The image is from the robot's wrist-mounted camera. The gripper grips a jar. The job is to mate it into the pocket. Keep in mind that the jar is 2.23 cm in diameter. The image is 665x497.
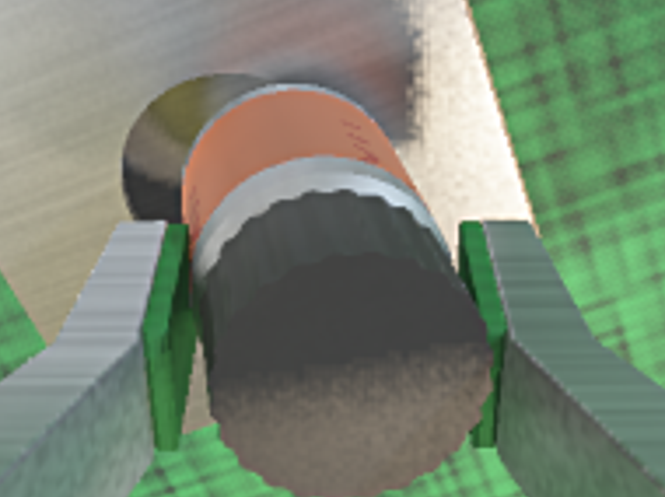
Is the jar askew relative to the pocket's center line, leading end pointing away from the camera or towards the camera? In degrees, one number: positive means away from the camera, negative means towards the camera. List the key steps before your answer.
Leading end at (288, 183)
30 mm back along its center line: (330, 314)
If it were straight, that would be at (289, 341)
The difference has a component of 26.8 px towards the camera
At about 10.3 px/mm, that's 26.8 / 10.3 = 2.6 mm
Its rear end leans asin(2.6 / 30) = 5° that way, so its leading end points away from the camera
=> +5
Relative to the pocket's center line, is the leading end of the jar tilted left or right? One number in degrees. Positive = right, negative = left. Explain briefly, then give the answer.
Leading end at (288, 183)
30 mm back along its center line: (330, 314)
If it were straight, that would be at (289, 341)
The difference has a component of 38.8 px right
At about 12.2 px/mm, that's 38.8 / 12.2 = 3.2 mm
Its rear end leans asin(3.2 / 30) = 6° that way, so its leading end points left
=> -6
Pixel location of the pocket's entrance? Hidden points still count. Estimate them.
(232, 180)
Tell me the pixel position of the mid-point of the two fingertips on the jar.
(324, 278)
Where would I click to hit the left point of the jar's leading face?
(200, 182)
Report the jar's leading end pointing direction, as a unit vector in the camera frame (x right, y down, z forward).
[-0.15, -0.48, 0.86]
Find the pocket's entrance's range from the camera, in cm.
12.0 cm
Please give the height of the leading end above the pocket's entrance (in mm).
1.4
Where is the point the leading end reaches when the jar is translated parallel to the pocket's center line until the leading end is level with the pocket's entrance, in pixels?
(288, 177)
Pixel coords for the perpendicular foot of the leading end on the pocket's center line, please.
(231, 186)
